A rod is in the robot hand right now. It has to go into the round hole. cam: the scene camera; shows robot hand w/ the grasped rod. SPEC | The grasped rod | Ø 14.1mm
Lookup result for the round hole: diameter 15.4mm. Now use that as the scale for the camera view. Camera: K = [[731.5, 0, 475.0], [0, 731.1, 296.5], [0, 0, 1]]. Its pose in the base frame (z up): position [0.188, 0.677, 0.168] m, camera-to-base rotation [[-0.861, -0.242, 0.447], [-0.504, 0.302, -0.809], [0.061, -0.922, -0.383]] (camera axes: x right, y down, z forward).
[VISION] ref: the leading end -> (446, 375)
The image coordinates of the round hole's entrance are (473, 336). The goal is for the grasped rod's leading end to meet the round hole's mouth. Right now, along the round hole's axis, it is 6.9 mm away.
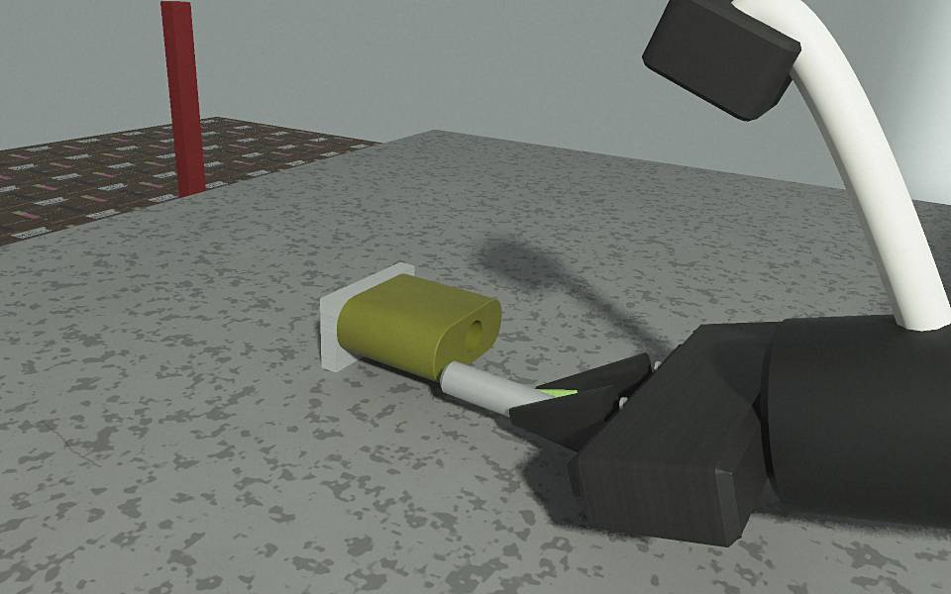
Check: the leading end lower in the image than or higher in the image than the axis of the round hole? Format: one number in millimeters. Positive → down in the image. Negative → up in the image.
20
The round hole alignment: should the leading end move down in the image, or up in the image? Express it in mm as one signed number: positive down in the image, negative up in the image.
-20
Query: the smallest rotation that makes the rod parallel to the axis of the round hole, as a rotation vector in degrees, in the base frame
[0, 3, -2]
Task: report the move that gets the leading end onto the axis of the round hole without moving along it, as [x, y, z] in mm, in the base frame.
[0.0, -34.7, 3.0]
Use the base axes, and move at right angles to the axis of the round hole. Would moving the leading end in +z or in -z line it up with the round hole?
+z
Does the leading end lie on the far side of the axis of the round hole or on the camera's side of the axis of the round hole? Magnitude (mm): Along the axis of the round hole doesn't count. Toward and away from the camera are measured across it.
28 mm to the camera's side
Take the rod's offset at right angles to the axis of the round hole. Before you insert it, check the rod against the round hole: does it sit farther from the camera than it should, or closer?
Closer
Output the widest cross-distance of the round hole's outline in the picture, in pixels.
33
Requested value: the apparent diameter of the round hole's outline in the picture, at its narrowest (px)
14
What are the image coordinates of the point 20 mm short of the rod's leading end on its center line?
(487, 390)
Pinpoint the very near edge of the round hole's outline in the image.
(467, 333)
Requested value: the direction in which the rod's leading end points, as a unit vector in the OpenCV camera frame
[-0.88, -0.27, 0.40]
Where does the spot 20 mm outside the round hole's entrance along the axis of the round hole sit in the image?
(512, 348)
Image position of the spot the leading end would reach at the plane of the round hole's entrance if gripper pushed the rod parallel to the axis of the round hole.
(432, 370)
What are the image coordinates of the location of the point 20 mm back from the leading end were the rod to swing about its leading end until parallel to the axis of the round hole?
(487, 389)
